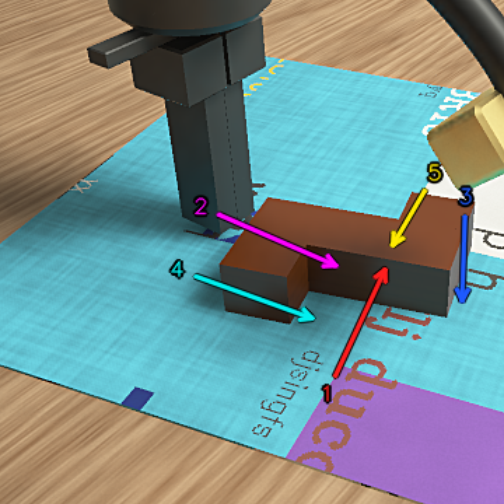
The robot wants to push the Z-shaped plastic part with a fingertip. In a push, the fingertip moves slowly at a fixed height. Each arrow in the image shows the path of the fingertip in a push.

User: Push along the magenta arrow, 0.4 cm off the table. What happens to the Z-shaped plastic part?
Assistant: It slides along with almost no turn.

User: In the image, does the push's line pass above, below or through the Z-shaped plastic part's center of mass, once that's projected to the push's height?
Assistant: Through it

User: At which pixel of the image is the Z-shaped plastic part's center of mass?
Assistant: [353, 255]

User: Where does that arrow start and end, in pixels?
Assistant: From [218, 214] to [335, 265]
